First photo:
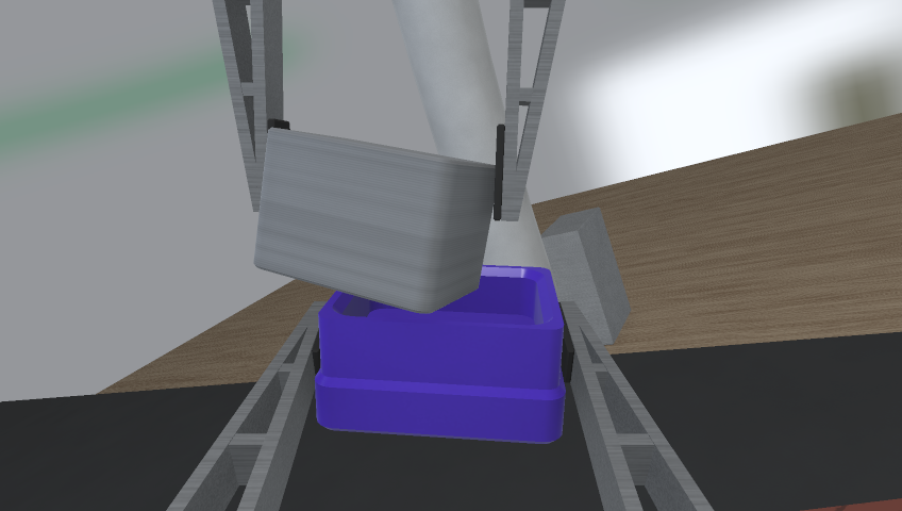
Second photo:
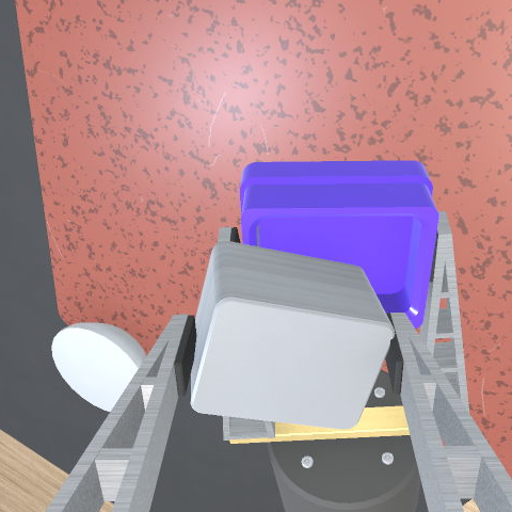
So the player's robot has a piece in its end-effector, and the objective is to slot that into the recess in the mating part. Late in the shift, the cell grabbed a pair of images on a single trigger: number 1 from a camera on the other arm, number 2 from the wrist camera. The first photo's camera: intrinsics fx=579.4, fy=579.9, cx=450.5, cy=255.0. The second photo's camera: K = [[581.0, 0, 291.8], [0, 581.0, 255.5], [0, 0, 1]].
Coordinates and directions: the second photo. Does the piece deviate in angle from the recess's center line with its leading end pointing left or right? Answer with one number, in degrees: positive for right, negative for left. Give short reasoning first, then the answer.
Leading end at (277, 304)
30 mm back along its center line: (292, 368)
If it were straight, that would be at (275, 380)
The difference has a component of 17.8 px right
At about 4.08 px/mm, that's 17.8 / 4.08 = 4.4 mm
Its back end leans asin(4.4 / 30) = 8° that way, so its leading end points left
Answer: -8

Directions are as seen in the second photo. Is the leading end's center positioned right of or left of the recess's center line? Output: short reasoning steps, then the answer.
Leading end at (277, 304), recess at (337, 273)
Gap along the axis ≈ 4.6 mm
Pushed straight in, it lands at (278, 294)
Its miss has a component of 60.3 px left
Scale that way ≈ 3.43 px/mm
Offset = 60.3 / 3.43 = 17.6 mm
Answer: left

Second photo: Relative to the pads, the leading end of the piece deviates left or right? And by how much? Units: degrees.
8° left

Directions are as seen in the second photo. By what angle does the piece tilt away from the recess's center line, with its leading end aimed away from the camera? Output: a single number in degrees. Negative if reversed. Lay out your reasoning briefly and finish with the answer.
If it were straight, the piece would be seen about 39° from end-on
It's seen about 33° from end-on
Its back end leans 39 - 33 = 6° toward the camera, so its leading end points away from the camera
Answer: 6

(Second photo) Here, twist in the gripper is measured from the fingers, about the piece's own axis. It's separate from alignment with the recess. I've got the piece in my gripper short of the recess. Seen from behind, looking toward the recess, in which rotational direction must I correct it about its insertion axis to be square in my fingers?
Counter-clockwise

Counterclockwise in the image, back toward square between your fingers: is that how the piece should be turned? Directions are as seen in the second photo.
Yes

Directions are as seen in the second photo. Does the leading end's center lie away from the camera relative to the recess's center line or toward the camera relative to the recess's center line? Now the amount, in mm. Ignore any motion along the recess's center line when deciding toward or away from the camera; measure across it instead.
6.8 mm away

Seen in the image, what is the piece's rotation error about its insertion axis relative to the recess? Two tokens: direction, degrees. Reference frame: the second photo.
clockwise 17

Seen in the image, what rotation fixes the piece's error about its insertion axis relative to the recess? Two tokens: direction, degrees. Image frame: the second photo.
anticlockwise 17
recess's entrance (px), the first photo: (447, 289)
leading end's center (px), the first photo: (371, 278)
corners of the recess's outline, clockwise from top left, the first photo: (371, 264), (536, 271), (545, 322), (336, 311)
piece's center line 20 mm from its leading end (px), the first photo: (383, 194)
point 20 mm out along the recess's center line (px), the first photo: (448, 210)
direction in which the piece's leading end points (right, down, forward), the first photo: [-0.17, 0.97, 0.18]
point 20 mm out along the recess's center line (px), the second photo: (342, 318)
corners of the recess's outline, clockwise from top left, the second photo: (255, 221), (424, 219), (410, 319), (260, 321)
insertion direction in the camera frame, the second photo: [0.00, -0.56, 0.83]
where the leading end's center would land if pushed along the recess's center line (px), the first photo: (371, 296)

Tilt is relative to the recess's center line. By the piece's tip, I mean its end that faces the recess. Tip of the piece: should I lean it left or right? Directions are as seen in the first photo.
Right.

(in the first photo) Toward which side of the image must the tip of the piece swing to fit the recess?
Right
